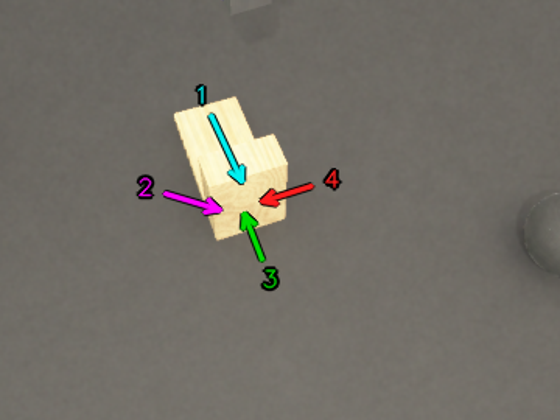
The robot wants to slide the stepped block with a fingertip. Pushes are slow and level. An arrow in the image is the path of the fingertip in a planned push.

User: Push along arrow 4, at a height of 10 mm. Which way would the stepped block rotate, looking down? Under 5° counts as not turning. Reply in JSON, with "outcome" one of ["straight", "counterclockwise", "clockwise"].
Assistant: {"outcome": "clockwise"}

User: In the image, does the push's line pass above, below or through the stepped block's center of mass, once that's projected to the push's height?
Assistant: Below it

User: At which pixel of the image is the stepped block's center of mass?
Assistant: (235, 174)
